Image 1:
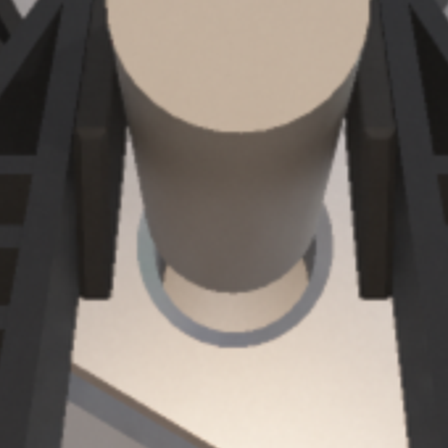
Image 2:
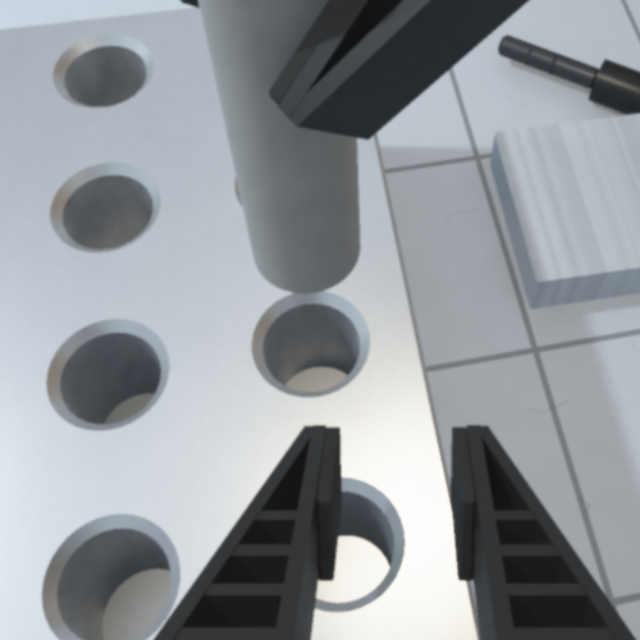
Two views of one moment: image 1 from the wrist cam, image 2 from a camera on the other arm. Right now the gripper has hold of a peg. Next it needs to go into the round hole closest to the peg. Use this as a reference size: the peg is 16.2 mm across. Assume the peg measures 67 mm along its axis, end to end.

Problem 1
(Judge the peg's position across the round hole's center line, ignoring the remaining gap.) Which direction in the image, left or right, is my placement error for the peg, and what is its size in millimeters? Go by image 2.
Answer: Right, 1 mm
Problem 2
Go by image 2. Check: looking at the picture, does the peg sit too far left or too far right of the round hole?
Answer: Too far right
